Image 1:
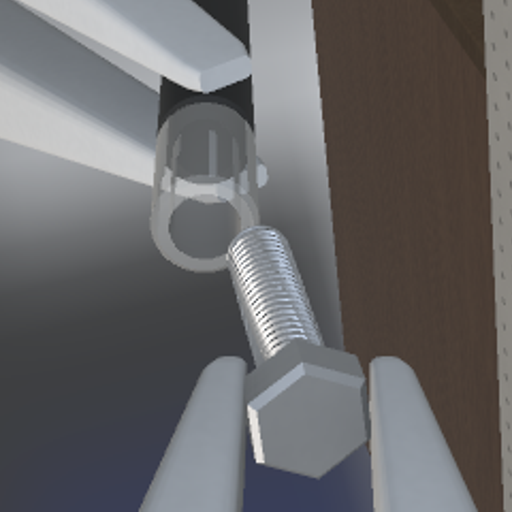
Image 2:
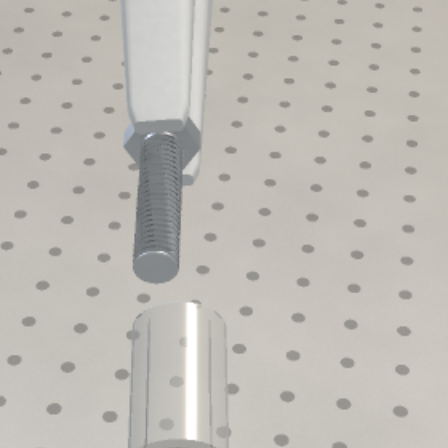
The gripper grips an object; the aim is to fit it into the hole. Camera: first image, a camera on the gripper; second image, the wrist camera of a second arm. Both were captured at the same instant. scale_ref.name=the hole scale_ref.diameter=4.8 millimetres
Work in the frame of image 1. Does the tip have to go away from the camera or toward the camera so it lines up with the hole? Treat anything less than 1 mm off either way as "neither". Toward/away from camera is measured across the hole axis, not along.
away
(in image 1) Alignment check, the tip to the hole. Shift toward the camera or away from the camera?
away
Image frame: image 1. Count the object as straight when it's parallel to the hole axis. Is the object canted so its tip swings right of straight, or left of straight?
Left
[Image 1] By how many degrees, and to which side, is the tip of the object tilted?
8° to the left
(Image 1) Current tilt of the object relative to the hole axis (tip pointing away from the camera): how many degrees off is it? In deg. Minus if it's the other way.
0
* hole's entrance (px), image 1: [205, 226]
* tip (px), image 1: [257, 252]
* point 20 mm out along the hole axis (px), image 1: [203, 404]
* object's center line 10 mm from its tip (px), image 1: [285, 341]
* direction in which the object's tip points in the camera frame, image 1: [-0.18, -0.29, 0.94]
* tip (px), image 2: [155, 268]
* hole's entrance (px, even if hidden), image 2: [179, 324]
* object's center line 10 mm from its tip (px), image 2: [159, 187]
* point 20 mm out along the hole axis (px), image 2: [180, 132]
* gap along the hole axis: 8 mm
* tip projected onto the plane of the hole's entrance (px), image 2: [153, 349]
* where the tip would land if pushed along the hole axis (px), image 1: [254, 192]
